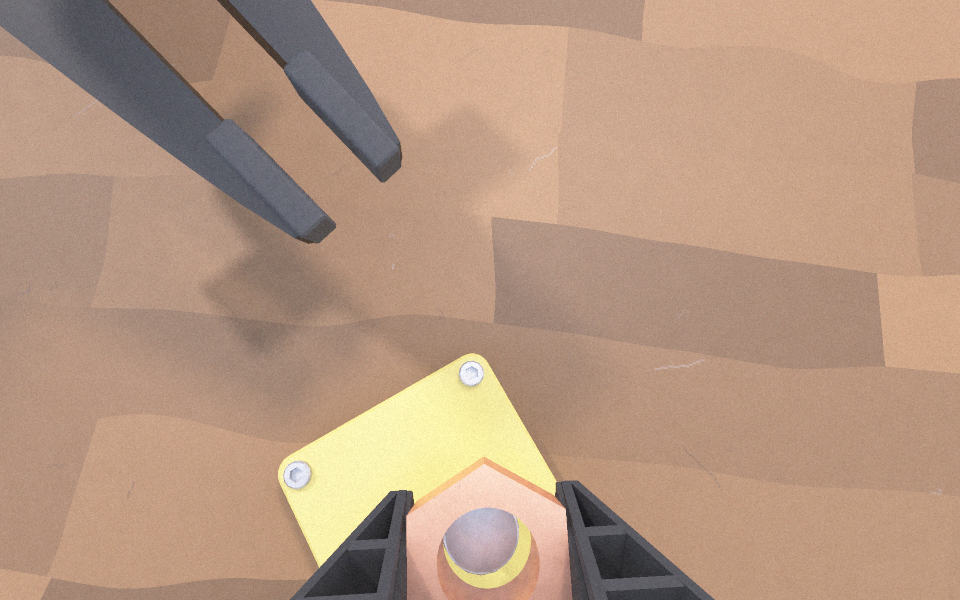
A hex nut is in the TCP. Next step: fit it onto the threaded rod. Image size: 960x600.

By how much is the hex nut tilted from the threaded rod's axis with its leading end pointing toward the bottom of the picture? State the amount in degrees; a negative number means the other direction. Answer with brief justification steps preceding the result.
Leading end at (487, 539)
10 mm back along its center line: (487, 555)
If it were straight, that would be at (490, 555)
The difference has a component of 0.1 px toward the bottom of the picture
At about 6.64 px/mm, that's 0.1 / 6.64 = 0.0 mm
Its rear end leans asin(0.0 / 10) = 0° that way
Answer: 0
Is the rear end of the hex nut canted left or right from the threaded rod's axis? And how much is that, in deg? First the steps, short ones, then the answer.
Leading end at (487, 539)
10 mm back along its center line: (487, 555)
If it were straight, that would be at (490, 555)
The difference has a component of 2.3 px left
At about 6.06 px/mm, that's 2.3 / 6.06 = 0.4 mm
Its rear end leans asin(0.4 / 10) = 2° that way, so its leading end points right
Answer: 2° left
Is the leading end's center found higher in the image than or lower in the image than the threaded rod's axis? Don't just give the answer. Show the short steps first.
Leading end at (487, 539), threaded rod at (481, 532)
Gap along the axis ≈ 7.8 mm
Pushed straight on, it lands at (485, 529)
Its miss has a component of 3.3 px toward the top of the picture
Scale that way ≈ 5.39 px/mm
Offset = 3.3 / 5.39 = 0.6 mm
Answer: Higher
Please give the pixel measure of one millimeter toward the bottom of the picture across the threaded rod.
5.4
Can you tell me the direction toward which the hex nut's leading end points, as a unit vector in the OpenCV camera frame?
[0.00, 0.22, 0.97]
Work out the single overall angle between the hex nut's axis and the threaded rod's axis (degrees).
2
